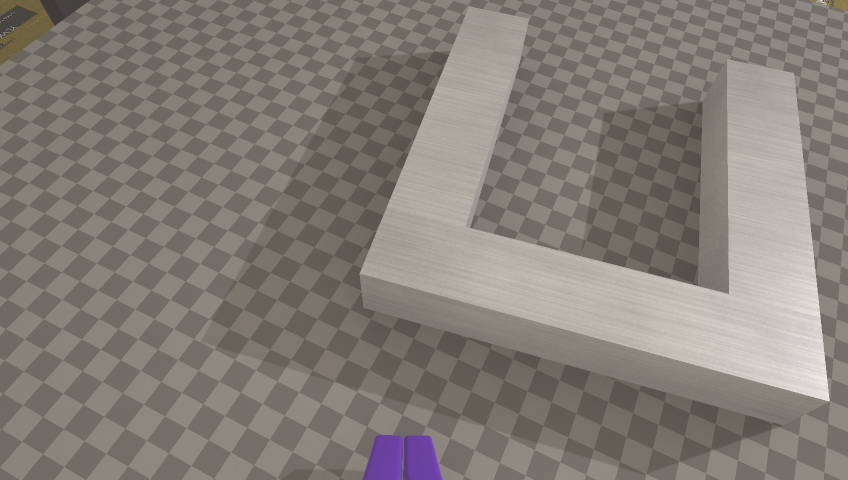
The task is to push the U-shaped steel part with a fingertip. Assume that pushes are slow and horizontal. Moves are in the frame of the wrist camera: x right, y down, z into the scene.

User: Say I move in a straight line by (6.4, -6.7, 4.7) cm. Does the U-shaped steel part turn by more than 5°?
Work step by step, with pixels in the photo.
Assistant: The push goes from (403, 450) to (579, 221).
In the photo, it goes mostly up.
The center of mass is at (594, 206). Projected to the push's height, it's at (591, 213).
The push's line passes through the center of mass.
Pushing up, through the center of mass, slides it with almost no turn.
Answer: No

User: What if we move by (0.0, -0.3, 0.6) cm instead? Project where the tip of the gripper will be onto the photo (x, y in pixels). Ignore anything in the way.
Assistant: (403, 432)

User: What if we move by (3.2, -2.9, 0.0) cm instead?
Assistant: (516, 350)

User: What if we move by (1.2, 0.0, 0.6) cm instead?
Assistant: (445, 444)
